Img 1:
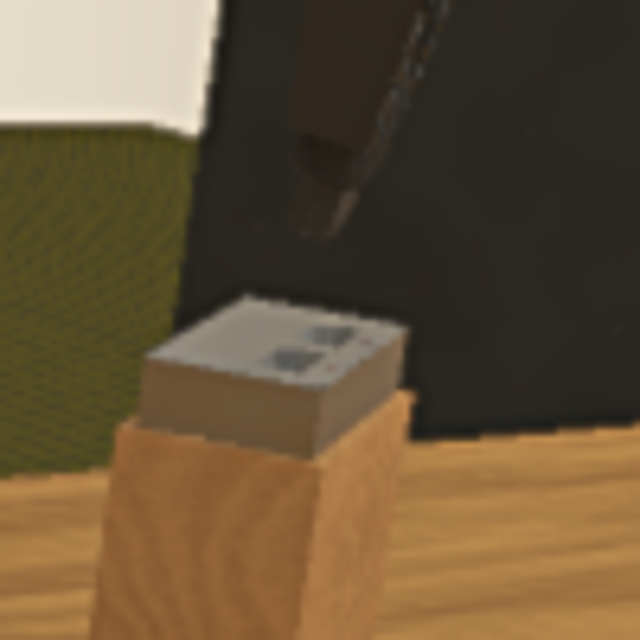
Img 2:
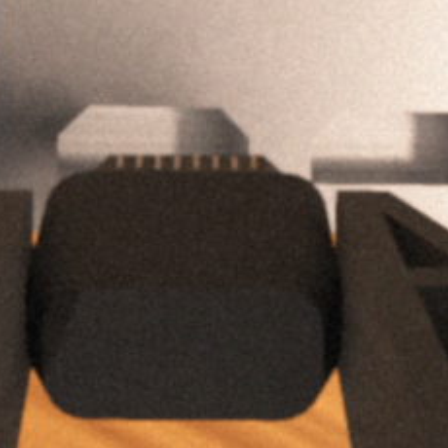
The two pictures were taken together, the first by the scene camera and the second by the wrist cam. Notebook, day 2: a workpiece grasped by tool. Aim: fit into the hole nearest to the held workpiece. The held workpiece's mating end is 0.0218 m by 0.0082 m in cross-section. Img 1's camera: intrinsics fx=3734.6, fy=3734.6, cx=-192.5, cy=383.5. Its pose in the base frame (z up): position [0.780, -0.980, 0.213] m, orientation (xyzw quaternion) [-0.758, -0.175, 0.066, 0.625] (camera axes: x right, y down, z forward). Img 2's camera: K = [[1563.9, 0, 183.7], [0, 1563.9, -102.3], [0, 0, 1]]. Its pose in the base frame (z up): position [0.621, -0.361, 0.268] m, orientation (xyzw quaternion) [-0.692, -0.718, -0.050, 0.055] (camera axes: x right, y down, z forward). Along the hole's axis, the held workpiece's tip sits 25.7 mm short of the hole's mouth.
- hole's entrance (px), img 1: [291, 359]
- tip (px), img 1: [317, 218]
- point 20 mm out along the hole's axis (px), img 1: [307, 249]
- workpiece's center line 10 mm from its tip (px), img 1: [334, 167]
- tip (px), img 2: [186, 192]
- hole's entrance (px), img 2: [154, 144]
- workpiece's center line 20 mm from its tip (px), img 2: [184, 280]
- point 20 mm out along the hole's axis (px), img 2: [179, 174]
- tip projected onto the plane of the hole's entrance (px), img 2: [153, 152]
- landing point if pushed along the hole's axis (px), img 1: [295, 360]
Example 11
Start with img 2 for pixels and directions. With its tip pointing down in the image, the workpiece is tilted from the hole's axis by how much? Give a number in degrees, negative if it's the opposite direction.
-12
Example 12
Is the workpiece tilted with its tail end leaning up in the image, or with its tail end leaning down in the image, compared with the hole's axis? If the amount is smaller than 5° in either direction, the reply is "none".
down
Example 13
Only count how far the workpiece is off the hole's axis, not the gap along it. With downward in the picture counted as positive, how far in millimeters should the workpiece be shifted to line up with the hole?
-0.9 mm
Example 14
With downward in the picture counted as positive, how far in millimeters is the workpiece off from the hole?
+0.9 mm
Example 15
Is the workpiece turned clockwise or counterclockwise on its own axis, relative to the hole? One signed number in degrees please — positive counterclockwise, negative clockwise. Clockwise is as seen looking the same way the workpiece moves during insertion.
+3
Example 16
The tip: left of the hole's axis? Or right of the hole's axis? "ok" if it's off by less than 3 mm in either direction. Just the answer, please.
ok
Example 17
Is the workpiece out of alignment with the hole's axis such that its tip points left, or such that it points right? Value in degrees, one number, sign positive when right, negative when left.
+9
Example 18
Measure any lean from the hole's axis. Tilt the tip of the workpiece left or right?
Left
